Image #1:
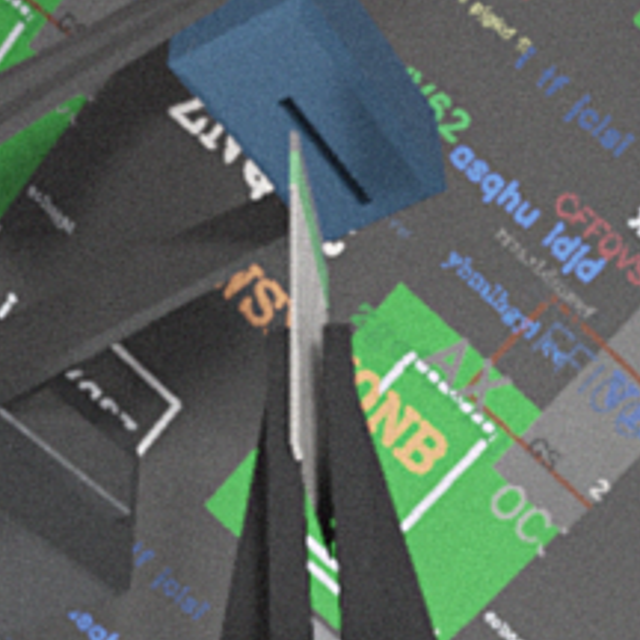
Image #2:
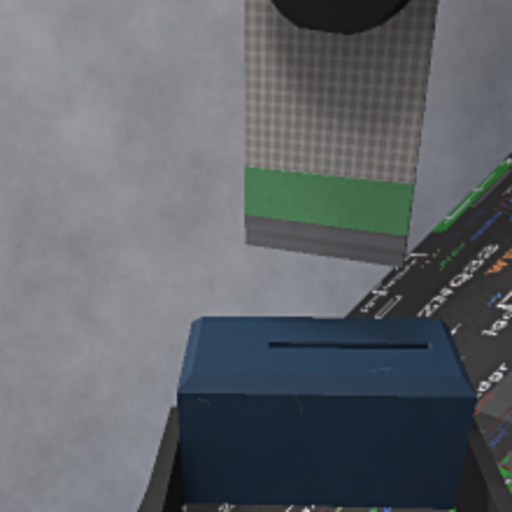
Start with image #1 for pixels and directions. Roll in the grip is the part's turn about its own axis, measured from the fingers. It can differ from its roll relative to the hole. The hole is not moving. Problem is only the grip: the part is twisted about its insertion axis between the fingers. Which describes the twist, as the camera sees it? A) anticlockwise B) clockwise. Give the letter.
A
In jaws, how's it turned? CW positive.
-8°
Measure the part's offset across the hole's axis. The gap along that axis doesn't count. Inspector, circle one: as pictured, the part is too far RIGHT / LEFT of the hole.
Left
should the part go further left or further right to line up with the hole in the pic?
further right
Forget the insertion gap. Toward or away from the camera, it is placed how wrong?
Too much toward the camera
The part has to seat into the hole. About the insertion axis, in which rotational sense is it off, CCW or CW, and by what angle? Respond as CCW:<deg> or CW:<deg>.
CW:22
